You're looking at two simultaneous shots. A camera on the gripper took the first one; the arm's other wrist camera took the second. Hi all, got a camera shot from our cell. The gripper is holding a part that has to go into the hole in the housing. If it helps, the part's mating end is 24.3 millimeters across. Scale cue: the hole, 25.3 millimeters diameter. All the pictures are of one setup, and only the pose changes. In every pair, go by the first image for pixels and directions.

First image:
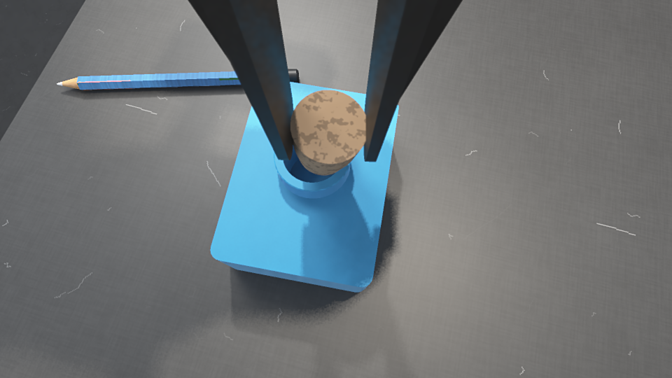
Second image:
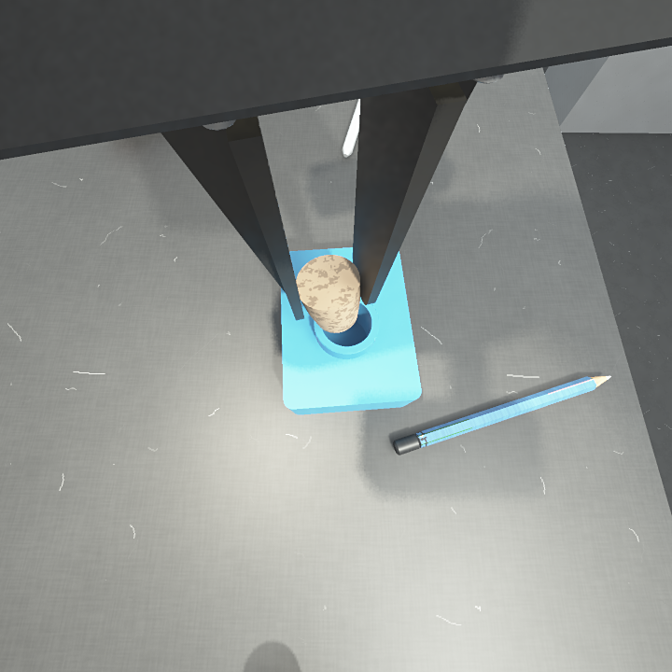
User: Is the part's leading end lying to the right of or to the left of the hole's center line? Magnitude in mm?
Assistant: Right, 4.5 mm

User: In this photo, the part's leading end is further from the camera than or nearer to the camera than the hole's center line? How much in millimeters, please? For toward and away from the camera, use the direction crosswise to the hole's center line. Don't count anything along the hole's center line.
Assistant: Nearer, 2.8 mm

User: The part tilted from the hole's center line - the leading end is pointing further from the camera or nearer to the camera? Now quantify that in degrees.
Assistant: Further, 7.5 degrees

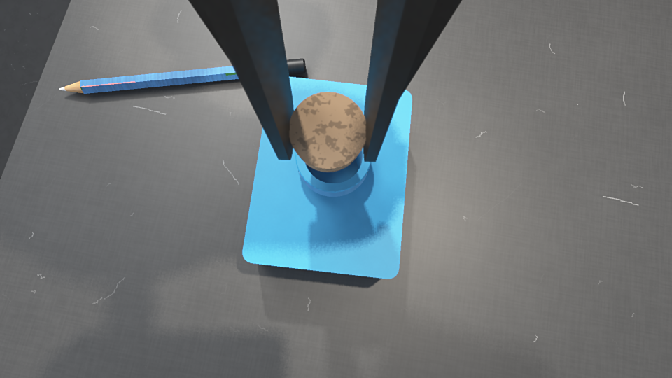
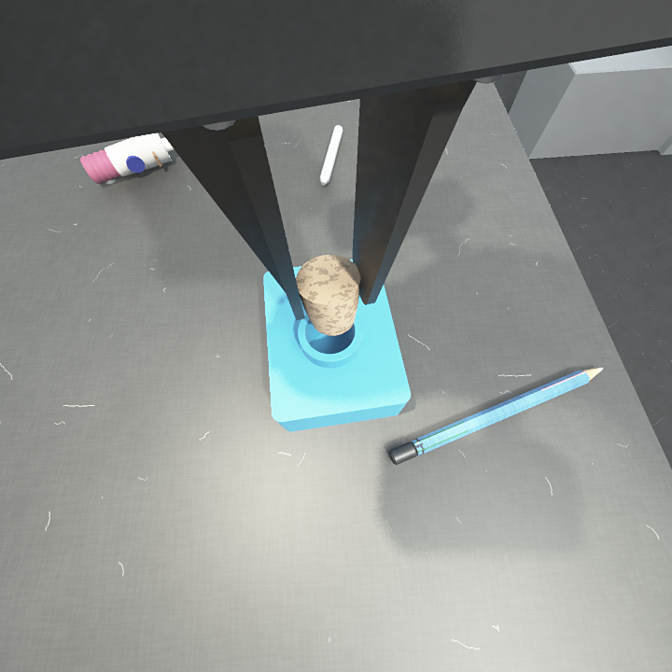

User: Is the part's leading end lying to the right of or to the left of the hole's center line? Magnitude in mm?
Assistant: Left, 2.1 mm

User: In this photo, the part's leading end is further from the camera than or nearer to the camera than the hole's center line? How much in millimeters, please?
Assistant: Nearer, 0.4 mm

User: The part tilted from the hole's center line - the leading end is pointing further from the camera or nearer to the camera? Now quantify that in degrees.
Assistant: Further, 6.9 degrees

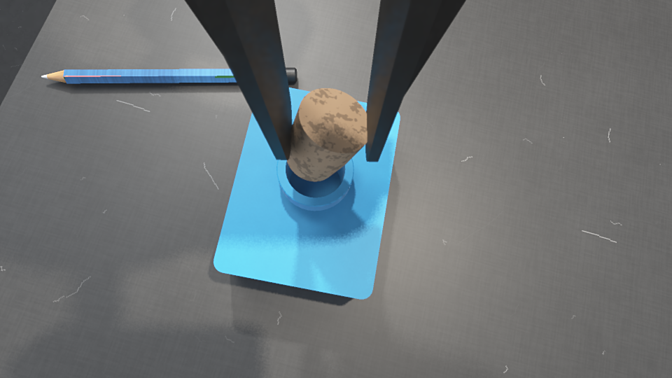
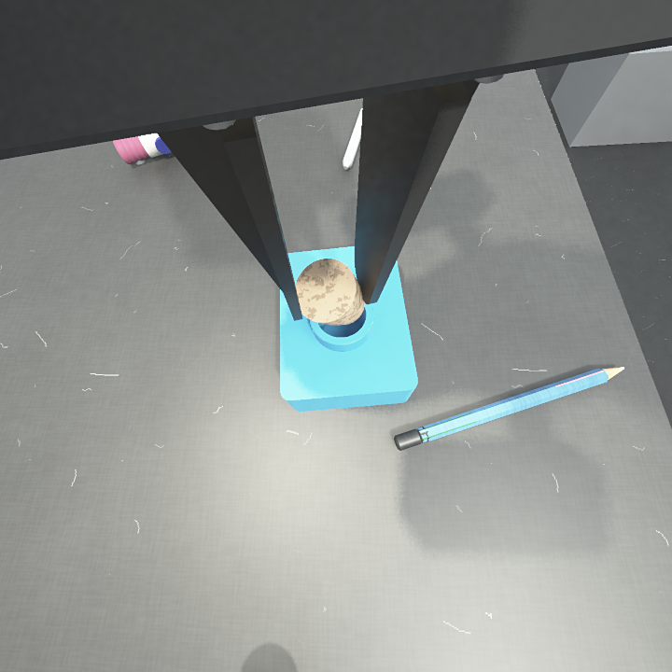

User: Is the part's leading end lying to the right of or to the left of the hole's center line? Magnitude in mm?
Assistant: Left, 1.7 mm

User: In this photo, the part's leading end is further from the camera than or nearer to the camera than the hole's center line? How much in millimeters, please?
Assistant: Further, 0.7 mm

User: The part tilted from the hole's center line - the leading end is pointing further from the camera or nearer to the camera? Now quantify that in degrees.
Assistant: Nearer, 12.2 degrees

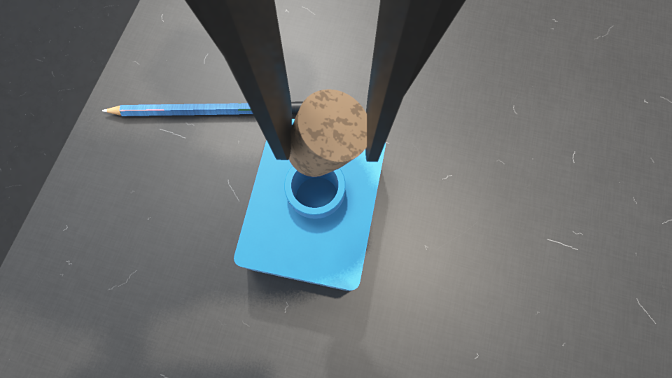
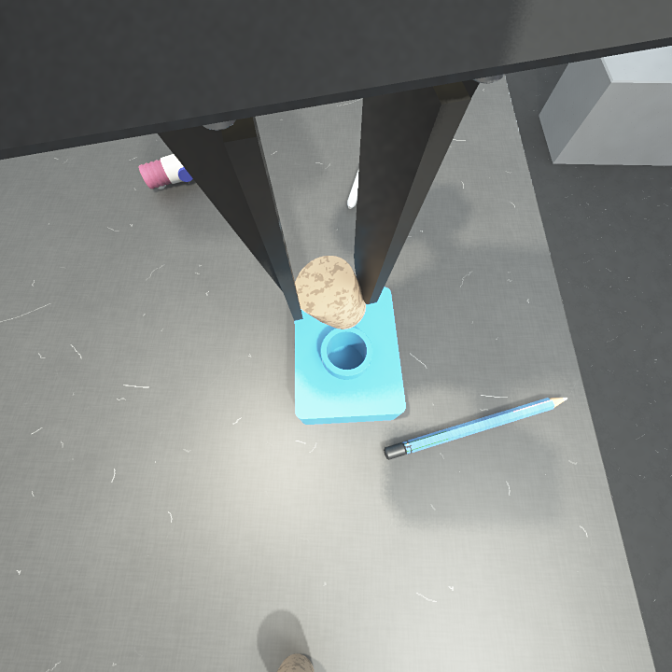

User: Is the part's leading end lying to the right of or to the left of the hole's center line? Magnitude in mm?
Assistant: Right, 1.2 mm

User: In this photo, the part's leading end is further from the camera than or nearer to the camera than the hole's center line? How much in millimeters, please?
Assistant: Nearer, 2.7 mm

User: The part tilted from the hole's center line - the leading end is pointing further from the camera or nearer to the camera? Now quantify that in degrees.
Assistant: Further, 3.9 degrees
